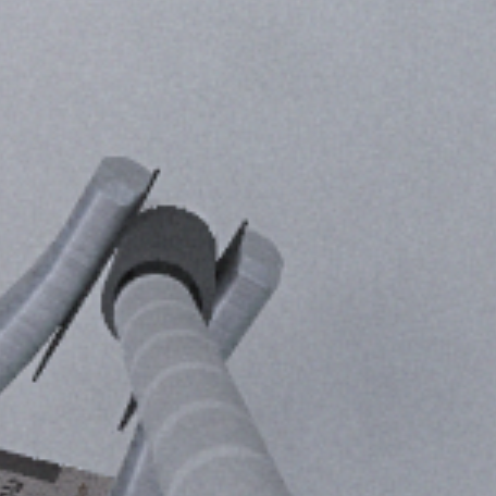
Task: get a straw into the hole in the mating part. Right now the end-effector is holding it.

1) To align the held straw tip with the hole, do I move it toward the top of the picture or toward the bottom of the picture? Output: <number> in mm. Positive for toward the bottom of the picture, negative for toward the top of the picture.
1
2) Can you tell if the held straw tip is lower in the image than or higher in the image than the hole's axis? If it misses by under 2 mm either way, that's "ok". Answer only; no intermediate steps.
ok
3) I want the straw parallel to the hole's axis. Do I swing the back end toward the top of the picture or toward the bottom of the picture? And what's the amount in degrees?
up, 1 deg
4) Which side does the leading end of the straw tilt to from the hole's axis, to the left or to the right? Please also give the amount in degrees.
left, 9 deg
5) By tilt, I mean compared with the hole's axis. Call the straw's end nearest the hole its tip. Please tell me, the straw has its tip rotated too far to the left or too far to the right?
Too far to the left.
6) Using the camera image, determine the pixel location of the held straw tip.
[154, 313]
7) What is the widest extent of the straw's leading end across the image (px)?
82 px
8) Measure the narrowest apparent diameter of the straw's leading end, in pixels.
78 px
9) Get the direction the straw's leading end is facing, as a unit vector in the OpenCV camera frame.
[-0.20, -0.10, 0.98]
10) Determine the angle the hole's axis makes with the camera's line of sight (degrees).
15 deg
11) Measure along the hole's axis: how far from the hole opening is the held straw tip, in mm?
Unclear when looking along the axis: about 0 to 16 mm. A look from the side would settle it.
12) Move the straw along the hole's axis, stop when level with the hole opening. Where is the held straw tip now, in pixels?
[157, 299]
